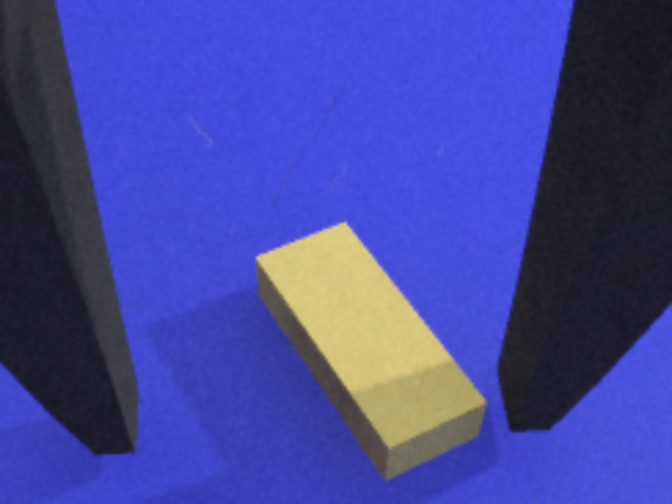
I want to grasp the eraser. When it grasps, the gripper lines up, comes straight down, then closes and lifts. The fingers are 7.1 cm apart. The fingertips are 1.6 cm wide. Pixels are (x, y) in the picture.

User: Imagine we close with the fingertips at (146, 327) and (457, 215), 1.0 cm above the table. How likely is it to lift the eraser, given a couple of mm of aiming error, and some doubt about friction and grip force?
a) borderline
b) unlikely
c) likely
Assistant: a
